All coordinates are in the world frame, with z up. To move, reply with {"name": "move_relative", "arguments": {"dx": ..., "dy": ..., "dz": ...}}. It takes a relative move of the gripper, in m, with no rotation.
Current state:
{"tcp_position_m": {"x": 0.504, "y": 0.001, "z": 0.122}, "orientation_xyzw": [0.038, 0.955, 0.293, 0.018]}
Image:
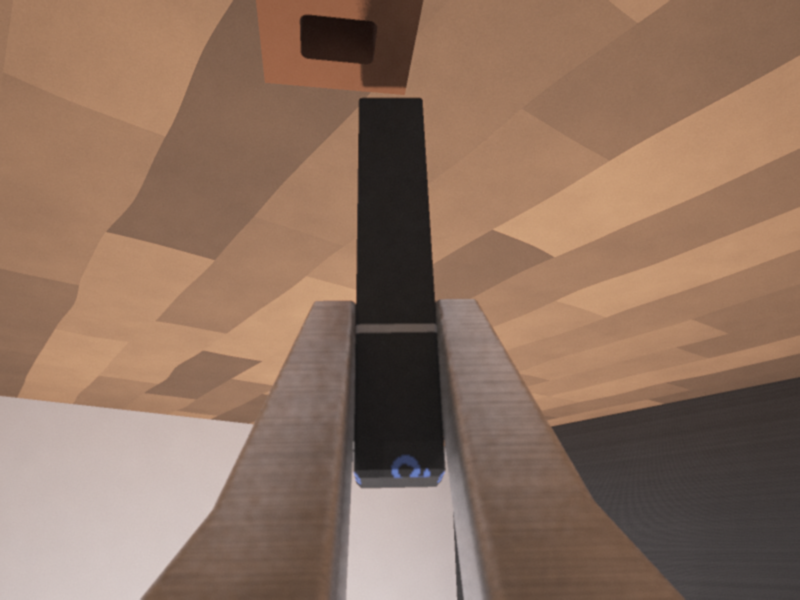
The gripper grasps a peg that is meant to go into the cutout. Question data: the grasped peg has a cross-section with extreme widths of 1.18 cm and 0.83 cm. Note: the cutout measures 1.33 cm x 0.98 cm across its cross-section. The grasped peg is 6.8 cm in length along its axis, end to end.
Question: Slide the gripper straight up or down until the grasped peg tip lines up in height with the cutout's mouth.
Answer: {"name": "move_relative", "arguments": {"dx": 0.000, "dy": 0.000, "dz": -0.007}}
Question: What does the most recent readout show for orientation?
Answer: [0.038, 0.955, 0.293, 0.018]
